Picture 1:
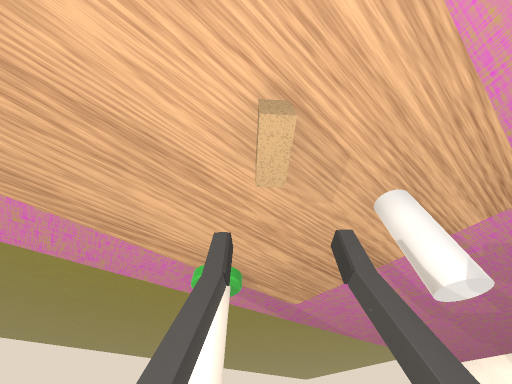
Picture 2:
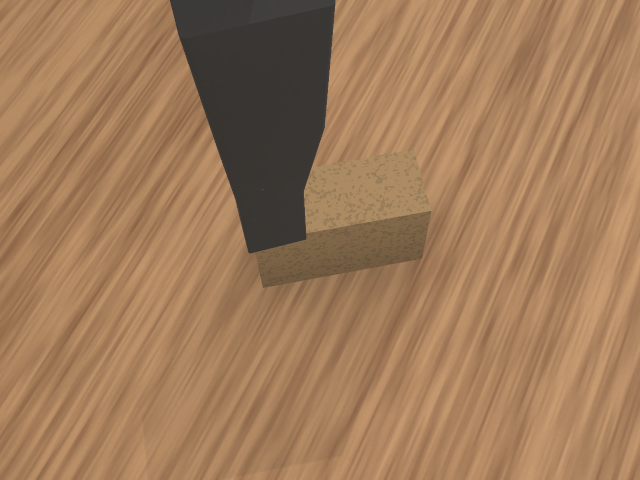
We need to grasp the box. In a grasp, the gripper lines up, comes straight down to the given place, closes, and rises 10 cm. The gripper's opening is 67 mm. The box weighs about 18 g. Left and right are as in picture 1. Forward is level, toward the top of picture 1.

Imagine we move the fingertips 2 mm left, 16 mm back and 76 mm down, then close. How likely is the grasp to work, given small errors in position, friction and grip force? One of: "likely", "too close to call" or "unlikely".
unlikely
